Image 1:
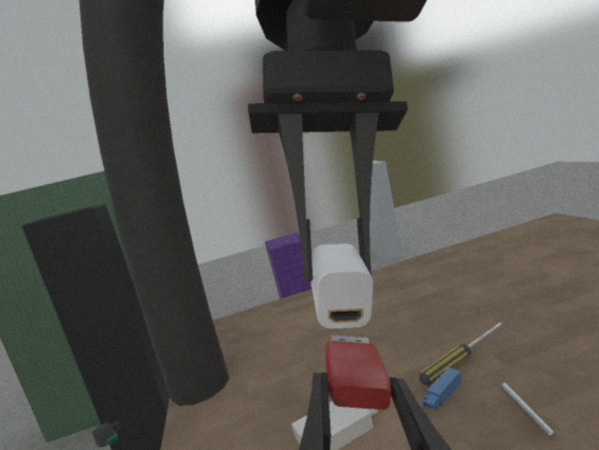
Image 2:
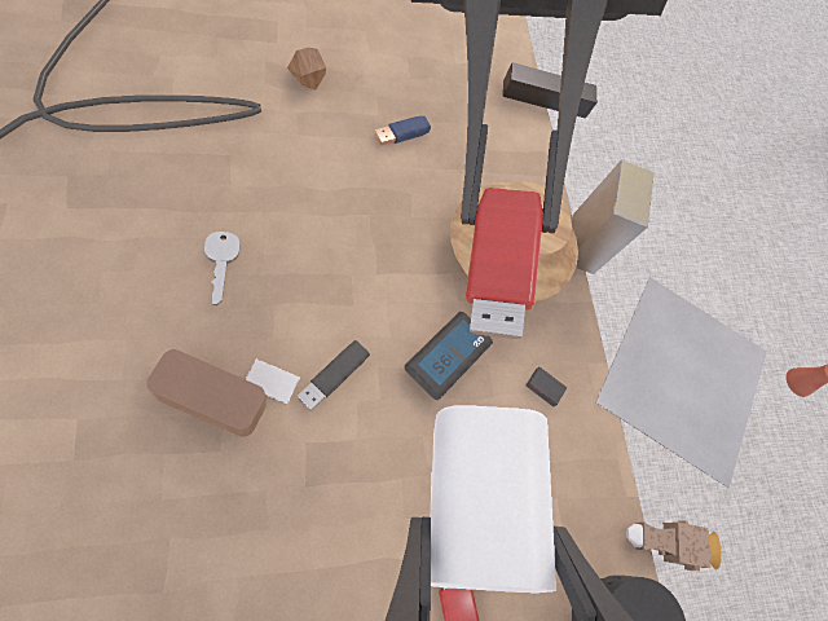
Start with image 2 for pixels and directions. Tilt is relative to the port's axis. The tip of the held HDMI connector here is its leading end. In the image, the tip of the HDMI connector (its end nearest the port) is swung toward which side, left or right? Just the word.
left
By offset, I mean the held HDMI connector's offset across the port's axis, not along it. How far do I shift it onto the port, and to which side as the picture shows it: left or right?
3.6 mm to the left
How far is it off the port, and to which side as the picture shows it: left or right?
3.6 mm to the right
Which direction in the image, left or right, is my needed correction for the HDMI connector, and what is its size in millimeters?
Left, 3.6 mm
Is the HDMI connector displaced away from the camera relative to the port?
No
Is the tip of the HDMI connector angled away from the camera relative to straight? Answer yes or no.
yes
